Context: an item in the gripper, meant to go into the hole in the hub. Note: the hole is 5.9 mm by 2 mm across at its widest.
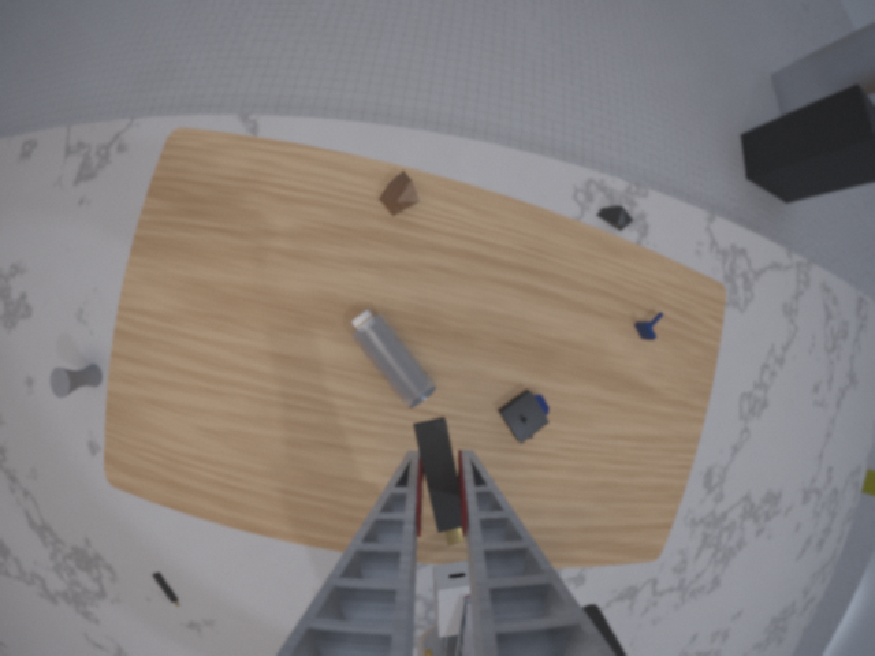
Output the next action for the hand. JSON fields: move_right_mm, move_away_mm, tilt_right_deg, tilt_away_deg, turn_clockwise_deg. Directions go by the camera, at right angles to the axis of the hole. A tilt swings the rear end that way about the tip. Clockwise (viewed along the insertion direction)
{"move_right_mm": 0.7, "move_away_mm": 9.2, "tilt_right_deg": 11, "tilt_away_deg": -13, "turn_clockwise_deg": 1}
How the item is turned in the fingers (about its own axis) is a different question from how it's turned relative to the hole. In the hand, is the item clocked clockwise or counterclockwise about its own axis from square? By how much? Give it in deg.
Hard to tell from this view: probably between 15° clockwise and 14° counterclockwise. A closer look or another angle would help.
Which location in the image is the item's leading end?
[455, 542]
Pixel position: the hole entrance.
[457, 575]
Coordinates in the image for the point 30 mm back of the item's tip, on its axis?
[435, 450]
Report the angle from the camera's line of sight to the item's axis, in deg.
57°
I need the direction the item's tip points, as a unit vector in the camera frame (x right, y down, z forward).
[0.19, 0.98, 0.05]
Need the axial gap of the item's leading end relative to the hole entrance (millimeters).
27.5 mm
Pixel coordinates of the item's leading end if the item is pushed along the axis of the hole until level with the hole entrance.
[454, 596]
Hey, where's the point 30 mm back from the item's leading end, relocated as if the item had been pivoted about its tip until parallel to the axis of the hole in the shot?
[456, 461]
